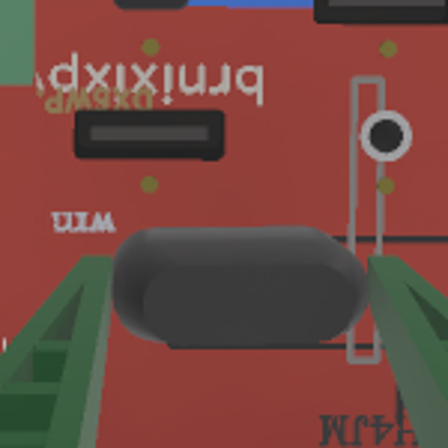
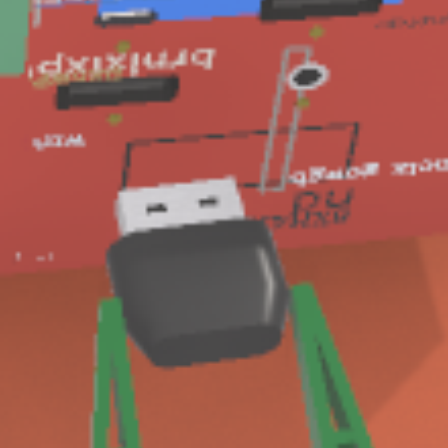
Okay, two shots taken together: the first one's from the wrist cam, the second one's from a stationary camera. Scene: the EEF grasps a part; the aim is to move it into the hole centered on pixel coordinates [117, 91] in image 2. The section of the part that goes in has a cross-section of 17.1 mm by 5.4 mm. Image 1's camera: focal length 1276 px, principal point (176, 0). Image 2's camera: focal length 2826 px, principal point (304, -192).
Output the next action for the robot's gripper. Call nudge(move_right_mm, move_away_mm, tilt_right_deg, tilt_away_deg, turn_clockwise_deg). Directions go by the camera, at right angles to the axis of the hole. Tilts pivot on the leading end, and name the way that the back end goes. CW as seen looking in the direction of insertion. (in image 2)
nudge(-5.1, -13.0, -3, 5, 1)
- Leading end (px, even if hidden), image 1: (219, 256)
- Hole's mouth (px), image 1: (149, 134)
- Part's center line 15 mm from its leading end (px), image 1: (234, 279)
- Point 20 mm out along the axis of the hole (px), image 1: (151, 163)
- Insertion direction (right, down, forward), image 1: [-0.03, -0.04, 1.00]
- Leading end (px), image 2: (175, 195)
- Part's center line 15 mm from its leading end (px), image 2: (196, 275)
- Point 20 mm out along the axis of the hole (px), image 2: (139, 205)
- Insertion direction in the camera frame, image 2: [-0.20, -0.71, 0.67]
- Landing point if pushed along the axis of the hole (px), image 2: (163, 138)
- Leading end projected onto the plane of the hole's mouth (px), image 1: (214, 234)
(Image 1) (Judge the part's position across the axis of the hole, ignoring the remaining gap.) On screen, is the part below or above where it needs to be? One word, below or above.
below
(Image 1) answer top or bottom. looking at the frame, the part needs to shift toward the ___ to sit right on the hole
top
